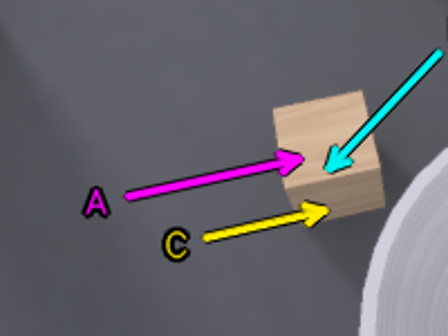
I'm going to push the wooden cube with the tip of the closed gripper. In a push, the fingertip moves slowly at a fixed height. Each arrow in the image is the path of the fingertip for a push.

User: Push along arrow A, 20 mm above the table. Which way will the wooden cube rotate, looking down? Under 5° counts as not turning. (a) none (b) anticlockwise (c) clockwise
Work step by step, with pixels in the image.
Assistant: The push goes from (128, 196) to (298, 159).
In the image, it goes mostly right.
The center of mass is at (331, 159). Projected to the push's height, it's at (328, 151).
The push's line passes through the center of mass.
Pushing right, through the center of mass, slides it with almost no turn.
Answer: a
